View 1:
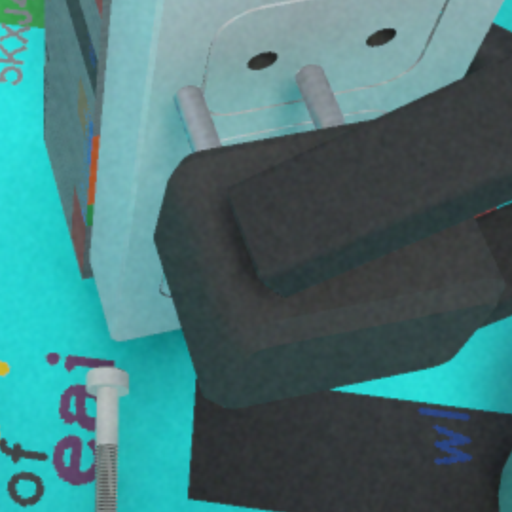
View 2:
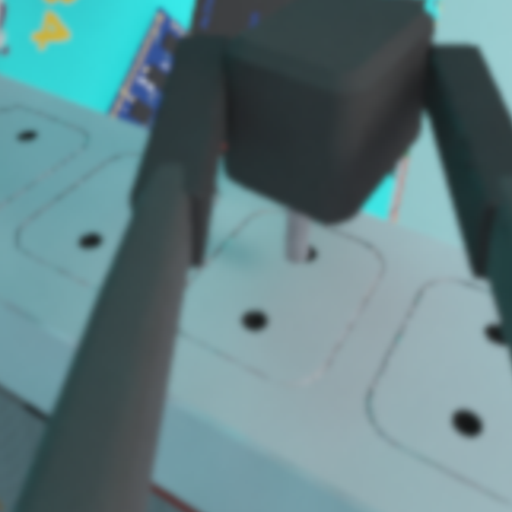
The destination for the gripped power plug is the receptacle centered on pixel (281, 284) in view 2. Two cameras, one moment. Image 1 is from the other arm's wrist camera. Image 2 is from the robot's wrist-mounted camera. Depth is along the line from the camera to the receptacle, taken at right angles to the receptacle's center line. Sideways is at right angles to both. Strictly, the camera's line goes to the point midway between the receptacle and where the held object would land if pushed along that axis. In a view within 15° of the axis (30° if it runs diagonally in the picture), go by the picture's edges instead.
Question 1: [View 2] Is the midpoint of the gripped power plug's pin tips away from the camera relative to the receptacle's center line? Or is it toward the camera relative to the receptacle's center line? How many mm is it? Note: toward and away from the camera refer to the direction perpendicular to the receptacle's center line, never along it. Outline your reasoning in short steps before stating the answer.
View 2: leading end at (320, 228), receptacle at (281, 284)
View 1: leading end at (247, 81), receptacle at (322, 49)
Let g be the gap along the axis, d the offset away from view 2's camera, and s the offset to the right in view 2
s ≈ 6.7 mm
In view 2 it looks 10.4 mm out along the axis: 0.73 g + 0.68 d - 0.02 s = 10.4
In view 1 it looks -11.8 mm across the axis (right is positive): -1.0 d - 0.04 s = -11.8
Solving: g = 3.7 mm, d = 11.5 mm
Answer: away, 11.5 mm

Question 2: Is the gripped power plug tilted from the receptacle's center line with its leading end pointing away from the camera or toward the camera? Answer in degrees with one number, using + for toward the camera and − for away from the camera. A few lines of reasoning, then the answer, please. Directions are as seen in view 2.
Leading end at (320, 228)
30 mm back along its center line: (332, 93)
If it were straight, that would be at (329, 92)
The difference has a component of 0.7 px toward the camera
At about 2.78 px/mm, that's 0.7 / 2.78 = 0.3 mm
Its back end leans asin(0.3 / 30) = 1° that way, so its leading end points away from the camera
Answer: -1

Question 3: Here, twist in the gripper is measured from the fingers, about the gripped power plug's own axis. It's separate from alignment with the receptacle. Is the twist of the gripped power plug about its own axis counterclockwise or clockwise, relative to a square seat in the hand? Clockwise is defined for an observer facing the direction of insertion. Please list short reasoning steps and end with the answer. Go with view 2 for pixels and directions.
Across its leading end, its midline runs from (311, 224) to (329, 232)
Square in the fingers, that would run from (309, 227) to (330, 229)
So it's rolled about 30° clockwise
Answer: clockwise

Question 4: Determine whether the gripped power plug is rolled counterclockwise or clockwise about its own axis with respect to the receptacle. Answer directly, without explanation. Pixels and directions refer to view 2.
clockwise
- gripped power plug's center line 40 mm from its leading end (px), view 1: (342, 325)
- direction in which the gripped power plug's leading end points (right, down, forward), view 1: [-0.21, -0.82, 0.53]
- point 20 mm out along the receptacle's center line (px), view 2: (285, 192)
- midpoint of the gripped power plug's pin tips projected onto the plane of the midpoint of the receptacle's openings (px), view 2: (319, 243)
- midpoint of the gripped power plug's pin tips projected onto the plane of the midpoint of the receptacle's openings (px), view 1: (239, 61)

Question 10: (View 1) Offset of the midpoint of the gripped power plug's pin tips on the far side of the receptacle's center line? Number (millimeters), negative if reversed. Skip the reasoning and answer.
-5.8

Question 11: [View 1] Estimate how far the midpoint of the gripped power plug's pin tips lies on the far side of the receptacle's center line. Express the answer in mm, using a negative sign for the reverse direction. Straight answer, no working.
-5.8
